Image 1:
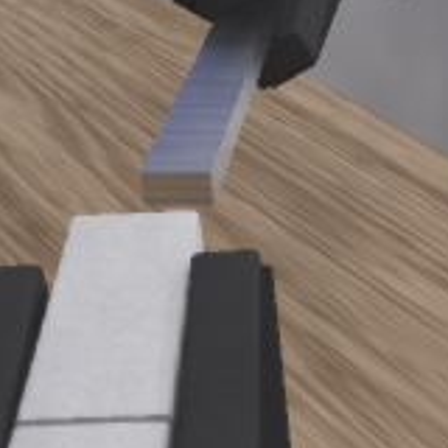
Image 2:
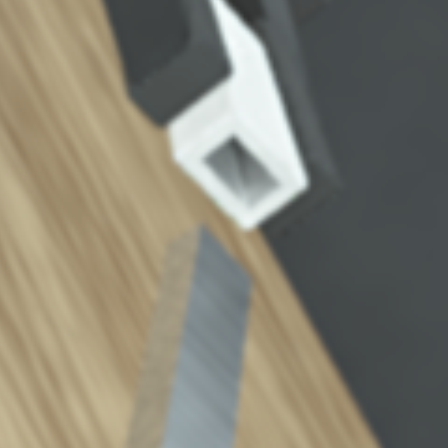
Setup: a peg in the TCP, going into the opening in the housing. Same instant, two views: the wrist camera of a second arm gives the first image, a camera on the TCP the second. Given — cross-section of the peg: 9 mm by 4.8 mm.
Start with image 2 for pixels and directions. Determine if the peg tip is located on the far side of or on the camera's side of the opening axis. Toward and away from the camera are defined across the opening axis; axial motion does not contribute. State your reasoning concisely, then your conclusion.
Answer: Image 2: tip at (210, 260), opening at (241, 172)
Image 1: tip at (176, 188), opening at (140, 245)
Let g be the gap along the axis, d the offset away from image 2's camera, and s the offset to the right in image 2
s ≈ -5.7 mm
In image 2 it looks 8.6 mm out along the axis: 0.49 g + 0.87 d + 0.03 s = 8.6
In image 1 it looks 7.5 mm out along the axis: 0.69 g - 0.5 d + 0.53 s = 7.5
Solving: g = 16.0 mm, d = 1.1 mm
Answer: far side

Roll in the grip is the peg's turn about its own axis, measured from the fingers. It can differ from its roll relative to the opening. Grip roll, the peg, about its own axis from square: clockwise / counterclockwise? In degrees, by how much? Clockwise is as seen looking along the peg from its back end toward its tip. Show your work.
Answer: Across its tip, its midline runs from (184, 232) to (235, 288)
Square in the fingers, that would run from (205, 226) to (215, 294)
So it's rolled about 31° counterclockwise
Answer: 31° counterclockwise

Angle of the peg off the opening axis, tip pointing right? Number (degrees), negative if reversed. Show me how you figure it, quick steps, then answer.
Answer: Tip at (210, 260)
30 mm back along its center line: (181, 438)
If it were straight, that would be at (242, 430)
The difference has a component of 61.4 px left
At about 10.83 px/mm, that's 61.4 / 10.83 = 5.7 mm
Its back end leans asin(5.7 / 30) = 11° that way, so its tip points right
Answer: 11

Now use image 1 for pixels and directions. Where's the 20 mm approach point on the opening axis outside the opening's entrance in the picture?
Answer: (161, 134)

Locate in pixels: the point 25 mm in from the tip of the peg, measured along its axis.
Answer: (213, 100)

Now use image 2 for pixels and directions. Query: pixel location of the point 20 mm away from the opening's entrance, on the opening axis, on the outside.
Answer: (263, 260)

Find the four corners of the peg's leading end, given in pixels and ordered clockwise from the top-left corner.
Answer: (167, 243), (201, 221), (252, 278), (218, 298)

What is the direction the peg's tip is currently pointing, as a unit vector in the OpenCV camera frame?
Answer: [-0.01, -0.51, 0.86]

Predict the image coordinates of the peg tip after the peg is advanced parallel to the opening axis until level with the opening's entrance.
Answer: (196, 190)

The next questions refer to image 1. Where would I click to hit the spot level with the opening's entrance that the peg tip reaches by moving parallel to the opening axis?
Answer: (161, 281)
